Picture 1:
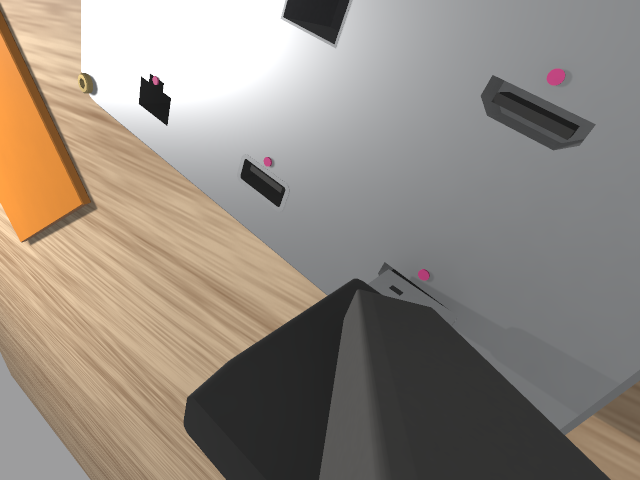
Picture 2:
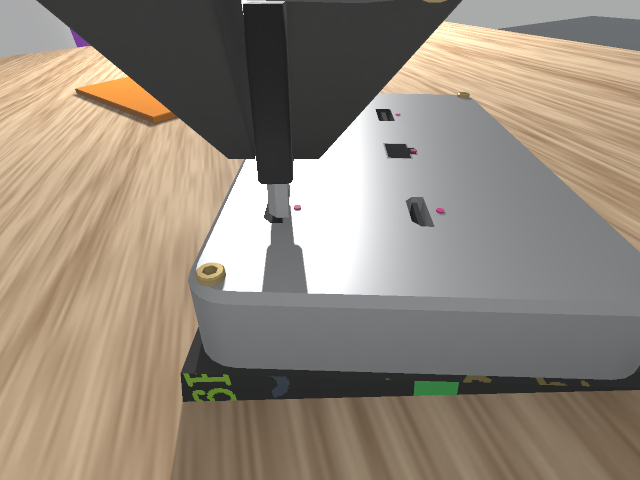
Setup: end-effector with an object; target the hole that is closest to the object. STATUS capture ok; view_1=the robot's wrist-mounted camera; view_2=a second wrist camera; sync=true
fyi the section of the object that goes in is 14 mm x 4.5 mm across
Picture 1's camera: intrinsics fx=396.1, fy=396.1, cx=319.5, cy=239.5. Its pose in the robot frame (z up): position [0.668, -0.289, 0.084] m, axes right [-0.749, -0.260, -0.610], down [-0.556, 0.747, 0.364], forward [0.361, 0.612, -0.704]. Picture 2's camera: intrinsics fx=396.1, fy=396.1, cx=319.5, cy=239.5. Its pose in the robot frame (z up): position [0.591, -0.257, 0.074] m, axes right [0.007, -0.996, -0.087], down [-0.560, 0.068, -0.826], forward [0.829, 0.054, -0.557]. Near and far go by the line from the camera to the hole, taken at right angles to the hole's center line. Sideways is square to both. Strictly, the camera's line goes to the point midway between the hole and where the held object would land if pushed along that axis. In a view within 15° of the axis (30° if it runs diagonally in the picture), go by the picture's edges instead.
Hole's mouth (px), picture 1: (410, 295)
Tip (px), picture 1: (417, 300)
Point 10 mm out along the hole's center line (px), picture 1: (385, 319)
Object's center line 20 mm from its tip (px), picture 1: (355, 358)
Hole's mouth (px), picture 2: (276, 207)
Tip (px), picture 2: (280, 204)
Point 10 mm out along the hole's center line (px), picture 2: (273, 169)
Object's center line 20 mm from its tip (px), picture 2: (274, 119)
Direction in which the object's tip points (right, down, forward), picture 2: [0.01, 0.84, 0.53]
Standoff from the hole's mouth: 1.9 mm
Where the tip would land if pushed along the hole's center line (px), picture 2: (280, 211)
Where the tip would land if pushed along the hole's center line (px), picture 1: (421, 296)

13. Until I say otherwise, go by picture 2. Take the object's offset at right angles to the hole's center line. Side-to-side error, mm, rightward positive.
1.0 mm

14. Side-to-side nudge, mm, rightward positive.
-1.0 mm

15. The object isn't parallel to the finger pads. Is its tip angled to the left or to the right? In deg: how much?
Right, 2 degrees

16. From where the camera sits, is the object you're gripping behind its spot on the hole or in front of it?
In front

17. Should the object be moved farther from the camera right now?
Yes

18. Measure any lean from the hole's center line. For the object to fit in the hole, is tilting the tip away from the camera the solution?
Yes

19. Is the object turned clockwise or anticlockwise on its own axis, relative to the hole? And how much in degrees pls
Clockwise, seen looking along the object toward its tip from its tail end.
Anticlockwise, 4 degrees

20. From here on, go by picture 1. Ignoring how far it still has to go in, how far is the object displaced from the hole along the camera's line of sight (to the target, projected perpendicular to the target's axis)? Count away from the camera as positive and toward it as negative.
-1.5 mm

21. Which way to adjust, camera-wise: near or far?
Far.
